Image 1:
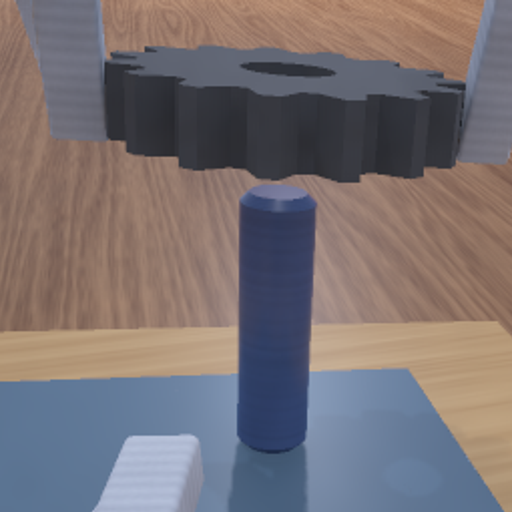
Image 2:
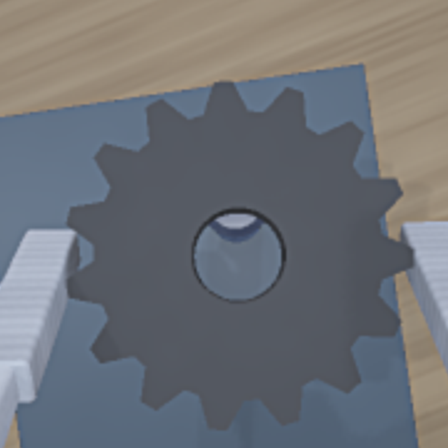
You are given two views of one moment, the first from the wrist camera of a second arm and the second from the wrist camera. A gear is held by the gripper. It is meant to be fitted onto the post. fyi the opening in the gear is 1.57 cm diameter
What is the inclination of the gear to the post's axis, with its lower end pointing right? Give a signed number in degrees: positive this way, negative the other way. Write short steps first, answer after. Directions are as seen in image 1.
Lower end at [285, 142]
10 mm back along its center line: [288, 78]
If it were straight, that would be at [287, 78]
The difference has a component of 0.6 px right
At about 6.21 px/mm, that's 0.6 / 6.21 = 0.1 mm
Its rear end leans asin(0.1 / 10) = 1° that way, so its lower end points left
Answer: -1
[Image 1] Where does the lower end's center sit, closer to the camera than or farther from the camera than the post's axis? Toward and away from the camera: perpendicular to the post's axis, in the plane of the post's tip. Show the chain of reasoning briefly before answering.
Lower end at [285, 142], post at [278, 191]
Gap along the axis ≈ 11.0 mm
Pushed straight on, it lands at [283, 208]
Its miss has a component of 16.2 px closer to the camera
Scale that way ≈ 1.49 px/mm
Offset = 16.2 / 1.49 = 10.9 mm
Answer: Closer
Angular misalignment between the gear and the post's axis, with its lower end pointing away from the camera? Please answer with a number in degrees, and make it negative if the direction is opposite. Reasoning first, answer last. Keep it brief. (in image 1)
If it were straight, the gear would be seen about 78° from end-on
It's seen about 79° from end-on
Its rear end leans 79 - 78 = 1° farther from the camera, so its lower end points closer to the camera
Answer: -1
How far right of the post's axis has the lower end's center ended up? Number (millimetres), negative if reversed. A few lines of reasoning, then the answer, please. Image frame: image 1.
Lower end at [285, 142], post at [278, 191]
Gap along the axis ≈ 11.0 mm
Pushed straight on, it lands at [283, 208]
Its miss has a component of 5.5 px right
Scale that way ≈ 5.73 px/mm
Offset = 5.5 / 5.73 = 1.0 mm
Answer: 1.0
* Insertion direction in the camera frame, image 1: [-0.07, 0.87, 0.49]
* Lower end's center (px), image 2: [238, 256]
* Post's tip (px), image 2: [235, 201]
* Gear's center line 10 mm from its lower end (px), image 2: [238, 255]
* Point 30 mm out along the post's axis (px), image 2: [233, 186]
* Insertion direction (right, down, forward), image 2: [0.02, 0.00, 1.00]
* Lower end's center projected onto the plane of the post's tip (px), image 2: [238, 256]
